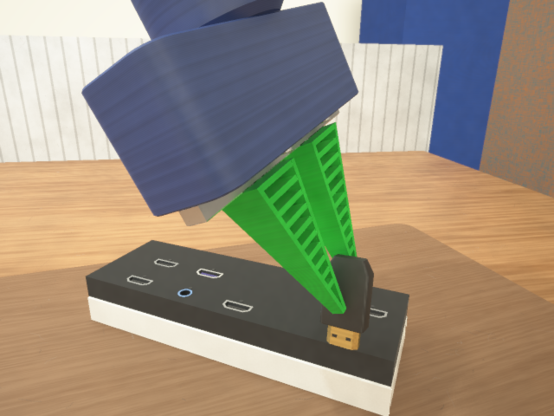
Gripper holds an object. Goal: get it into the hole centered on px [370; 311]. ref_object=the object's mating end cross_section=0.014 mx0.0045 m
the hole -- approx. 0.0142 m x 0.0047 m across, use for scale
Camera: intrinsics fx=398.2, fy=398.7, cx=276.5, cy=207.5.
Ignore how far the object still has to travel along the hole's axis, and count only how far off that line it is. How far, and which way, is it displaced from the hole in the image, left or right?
11.9 mm left
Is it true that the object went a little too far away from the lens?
No
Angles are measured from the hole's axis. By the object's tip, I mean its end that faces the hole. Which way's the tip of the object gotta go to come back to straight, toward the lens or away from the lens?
Away
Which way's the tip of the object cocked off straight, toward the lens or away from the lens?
Toward
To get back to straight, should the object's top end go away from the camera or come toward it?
Toward
